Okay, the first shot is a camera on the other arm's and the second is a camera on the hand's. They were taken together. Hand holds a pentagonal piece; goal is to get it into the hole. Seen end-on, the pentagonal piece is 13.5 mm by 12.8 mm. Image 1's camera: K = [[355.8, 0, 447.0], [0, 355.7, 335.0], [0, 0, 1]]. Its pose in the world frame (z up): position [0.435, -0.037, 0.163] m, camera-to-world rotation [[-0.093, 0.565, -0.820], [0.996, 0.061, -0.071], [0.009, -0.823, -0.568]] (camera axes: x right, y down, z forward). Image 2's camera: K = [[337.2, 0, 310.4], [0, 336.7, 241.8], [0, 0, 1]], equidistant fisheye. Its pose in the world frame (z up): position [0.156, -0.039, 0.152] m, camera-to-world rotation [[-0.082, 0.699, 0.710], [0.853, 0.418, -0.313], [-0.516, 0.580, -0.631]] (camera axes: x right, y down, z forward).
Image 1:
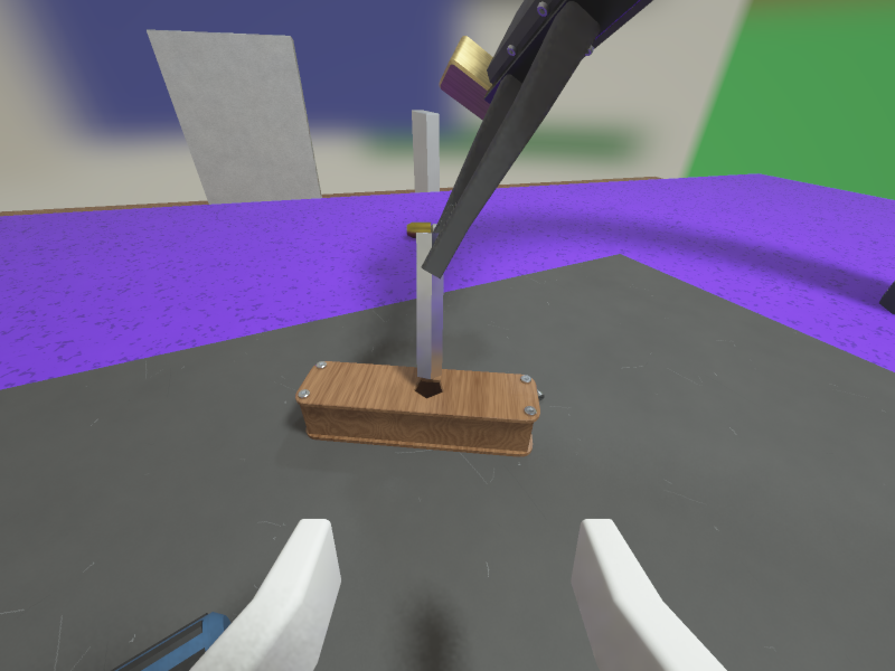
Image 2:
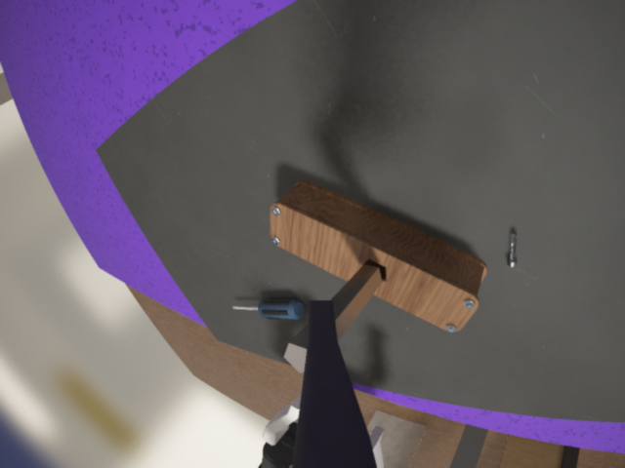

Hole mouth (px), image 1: [428, 387]
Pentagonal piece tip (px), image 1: [429, 374]
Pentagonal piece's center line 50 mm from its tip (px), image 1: [429, 281]
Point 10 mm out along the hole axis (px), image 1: [428, 373]
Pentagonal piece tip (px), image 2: [370, 275]
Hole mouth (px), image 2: [374, 271]
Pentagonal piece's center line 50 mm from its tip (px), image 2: [328, 325]
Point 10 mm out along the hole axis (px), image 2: [366, 283]
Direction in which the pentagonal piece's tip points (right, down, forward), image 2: [0.48, -0.32, 0.82]
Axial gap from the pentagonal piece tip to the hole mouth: 6.5 mm
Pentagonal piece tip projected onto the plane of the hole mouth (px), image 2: [375, 268]
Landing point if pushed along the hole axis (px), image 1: [429, 383]
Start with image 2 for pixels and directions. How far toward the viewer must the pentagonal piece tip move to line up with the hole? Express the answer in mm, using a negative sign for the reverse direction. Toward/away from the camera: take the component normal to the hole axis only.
-3.1
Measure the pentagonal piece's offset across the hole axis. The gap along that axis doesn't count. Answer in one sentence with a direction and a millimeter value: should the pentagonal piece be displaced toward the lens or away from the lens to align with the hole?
It should be displaced 3.1 mm away from the lens.
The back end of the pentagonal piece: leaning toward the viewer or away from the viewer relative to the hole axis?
Toward
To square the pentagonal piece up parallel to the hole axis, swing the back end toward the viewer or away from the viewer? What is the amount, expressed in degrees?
Away, 18°
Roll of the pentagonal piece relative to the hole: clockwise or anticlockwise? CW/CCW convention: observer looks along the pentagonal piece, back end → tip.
Anticlockwise
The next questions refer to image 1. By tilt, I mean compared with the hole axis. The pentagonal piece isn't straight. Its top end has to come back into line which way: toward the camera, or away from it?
toward
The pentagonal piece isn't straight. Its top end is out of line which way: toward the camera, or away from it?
away
